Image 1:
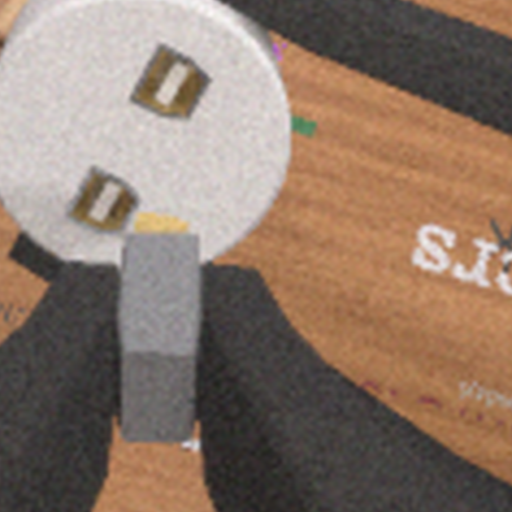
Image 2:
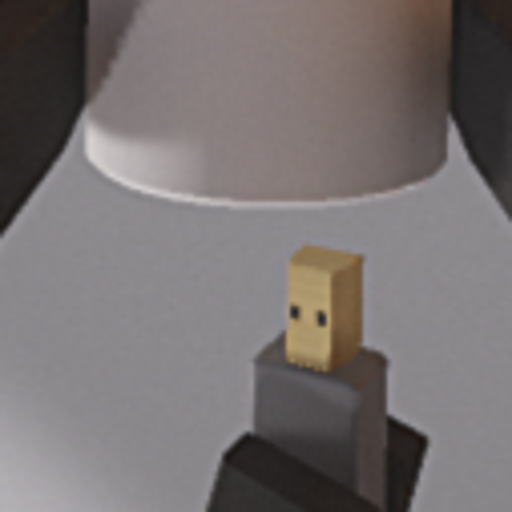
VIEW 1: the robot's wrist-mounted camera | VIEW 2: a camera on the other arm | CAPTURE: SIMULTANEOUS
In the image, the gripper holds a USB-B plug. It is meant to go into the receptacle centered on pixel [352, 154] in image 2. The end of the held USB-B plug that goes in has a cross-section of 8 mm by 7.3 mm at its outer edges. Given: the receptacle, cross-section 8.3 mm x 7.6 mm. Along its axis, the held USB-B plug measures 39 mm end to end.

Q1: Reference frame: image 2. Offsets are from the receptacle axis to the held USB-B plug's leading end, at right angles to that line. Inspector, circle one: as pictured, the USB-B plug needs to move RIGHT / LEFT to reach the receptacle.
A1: Right
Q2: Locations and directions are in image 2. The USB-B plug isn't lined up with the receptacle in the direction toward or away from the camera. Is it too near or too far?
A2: Too near
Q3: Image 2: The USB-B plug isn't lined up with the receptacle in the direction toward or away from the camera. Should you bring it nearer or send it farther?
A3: Farther
